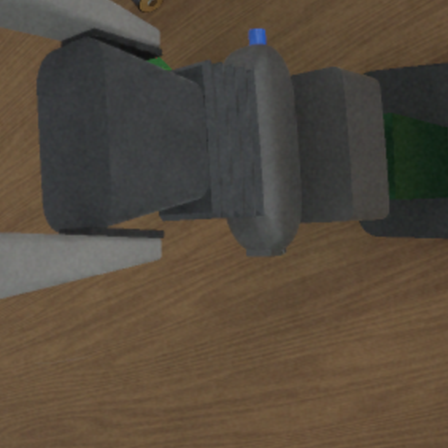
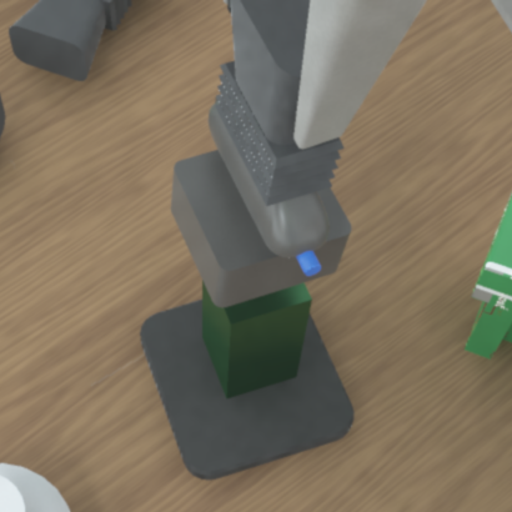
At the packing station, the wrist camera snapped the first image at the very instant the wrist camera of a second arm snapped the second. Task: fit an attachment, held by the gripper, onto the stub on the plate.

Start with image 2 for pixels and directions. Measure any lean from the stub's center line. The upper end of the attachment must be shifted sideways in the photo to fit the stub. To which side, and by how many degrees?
Left, 4°
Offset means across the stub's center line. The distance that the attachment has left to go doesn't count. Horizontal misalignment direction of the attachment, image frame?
left
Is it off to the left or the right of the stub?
left
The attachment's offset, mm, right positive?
-1.9 mm
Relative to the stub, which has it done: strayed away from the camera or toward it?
toward
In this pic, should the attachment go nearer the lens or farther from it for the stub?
Farther
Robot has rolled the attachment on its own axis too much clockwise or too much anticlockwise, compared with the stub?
anticlockwise
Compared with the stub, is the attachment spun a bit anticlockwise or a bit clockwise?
anticlockwise
